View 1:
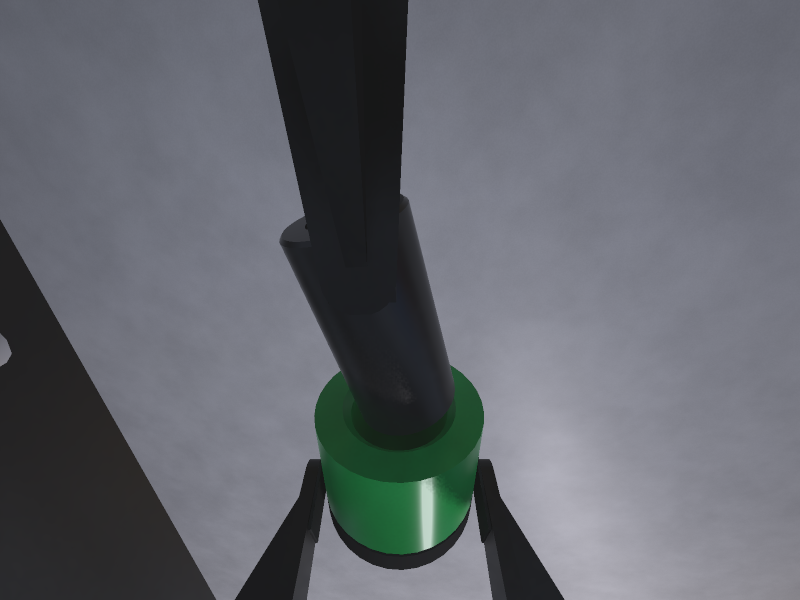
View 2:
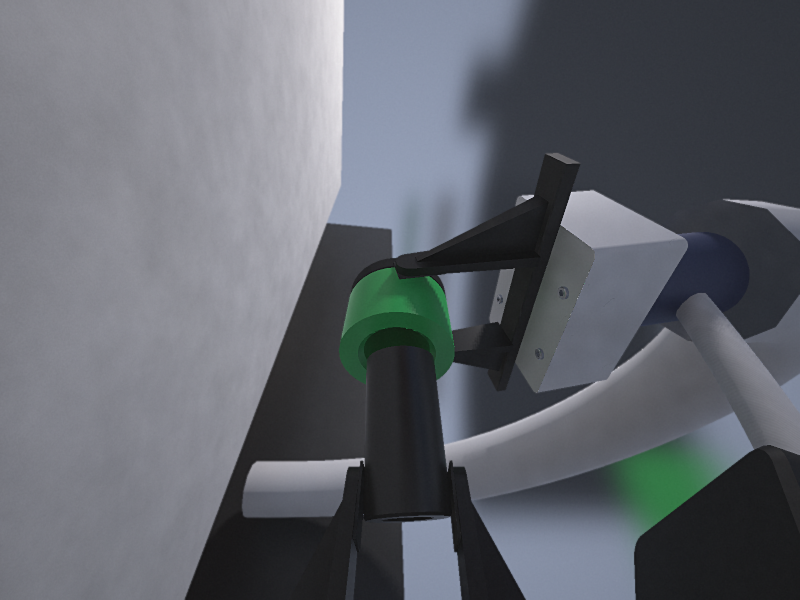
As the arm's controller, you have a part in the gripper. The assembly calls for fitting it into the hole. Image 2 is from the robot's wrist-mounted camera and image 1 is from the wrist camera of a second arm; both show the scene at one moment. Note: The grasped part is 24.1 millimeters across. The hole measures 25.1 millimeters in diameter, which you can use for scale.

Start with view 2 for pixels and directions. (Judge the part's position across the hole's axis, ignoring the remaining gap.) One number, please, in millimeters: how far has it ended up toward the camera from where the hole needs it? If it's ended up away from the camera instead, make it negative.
+1.9 mm
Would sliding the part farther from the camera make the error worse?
No
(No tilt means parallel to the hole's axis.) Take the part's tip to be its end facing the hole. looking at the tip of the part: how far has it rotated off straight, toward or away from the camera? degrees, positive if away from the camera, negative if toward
-15°
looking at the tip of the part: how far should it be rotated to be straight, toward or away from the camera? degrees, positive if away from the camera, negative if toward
+15°
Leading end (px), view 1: (406, 392)
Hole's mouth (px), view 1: (399, 402)
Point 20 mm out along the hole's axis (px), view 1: (398, 338)
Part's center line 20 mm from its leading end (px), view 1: (384, 329)
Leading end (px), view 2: (400, 362)
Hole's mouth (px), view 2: (396, 355)
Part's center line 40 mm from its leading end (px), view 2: (406, 491)
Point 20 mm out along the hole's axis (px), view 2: (395, 402)
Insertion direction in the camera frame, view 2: [0.01, -0.61, 0.79]
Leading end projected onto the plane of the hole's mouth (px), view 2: (400, 352)
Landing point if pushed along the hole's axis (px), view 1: (406, 406)
